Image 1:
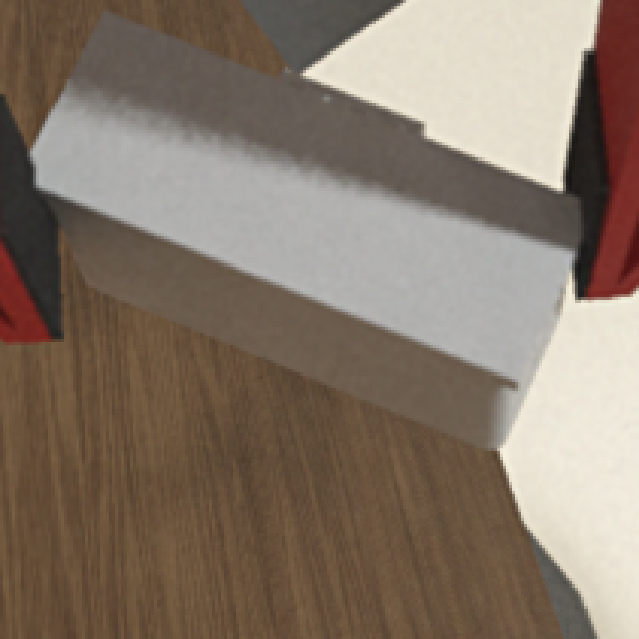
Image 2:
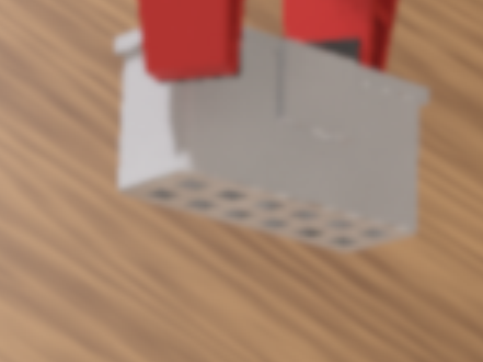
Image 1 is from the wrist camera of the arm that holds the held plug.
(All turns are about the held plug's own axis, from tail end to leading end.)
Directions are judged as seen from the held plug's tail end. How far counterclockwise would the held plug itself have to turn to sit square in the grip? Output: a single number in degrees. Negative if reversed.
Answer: 28
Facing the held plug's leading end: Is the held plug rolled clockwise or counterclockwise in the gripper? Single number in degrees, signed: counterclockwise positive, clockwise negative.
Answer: 28
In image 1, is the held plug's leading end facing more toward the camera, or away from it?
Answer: away
